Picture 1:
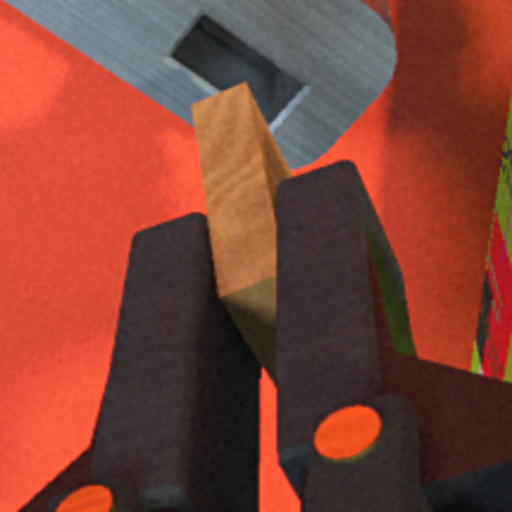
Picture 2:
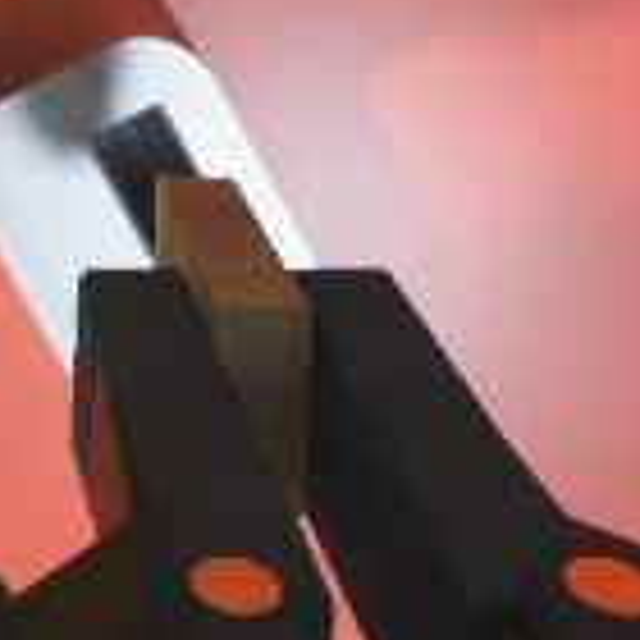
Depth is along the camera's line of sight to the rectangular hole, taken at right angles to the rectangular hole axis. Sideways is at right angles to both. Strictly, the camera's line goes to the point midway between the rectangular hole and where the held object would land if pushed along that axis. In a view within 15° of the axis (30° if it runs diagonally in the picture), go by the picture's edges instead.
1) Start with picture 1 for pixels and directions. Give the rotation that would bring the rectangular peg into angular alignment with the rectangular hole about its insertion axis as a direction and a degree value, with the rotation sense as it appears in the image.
anticlockwise 30 deg
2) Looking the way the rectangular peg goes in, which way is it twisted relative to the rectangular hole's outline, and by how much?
Clockwise, 30°
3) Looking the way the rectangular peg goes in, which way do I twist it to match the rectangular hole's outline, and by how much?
Counterclockwise, 30°
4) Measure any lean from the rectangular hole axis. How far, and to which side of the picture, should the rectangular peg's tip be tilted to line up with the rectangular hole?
8° to the right
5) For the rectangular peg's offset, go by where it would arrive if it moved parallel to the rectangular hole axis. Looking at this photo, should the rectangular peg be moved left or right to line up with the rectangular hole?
It should be moved left.
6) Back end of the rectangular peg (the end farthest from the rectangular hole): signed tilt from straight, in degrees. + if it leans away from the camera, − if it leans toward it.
6°
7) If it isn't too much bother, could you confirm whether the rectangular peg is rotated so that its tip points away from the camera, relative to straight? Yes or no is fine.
No
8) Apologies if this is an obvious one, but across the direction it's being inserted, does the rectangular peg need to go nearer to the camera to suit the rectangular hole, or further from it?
nearer
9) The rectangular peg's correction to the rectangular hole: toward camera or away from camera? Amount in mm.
Toward camera, 1 mm.
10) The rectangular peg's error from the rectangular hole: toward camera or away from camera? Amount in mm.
Away from camera, 1 mm.
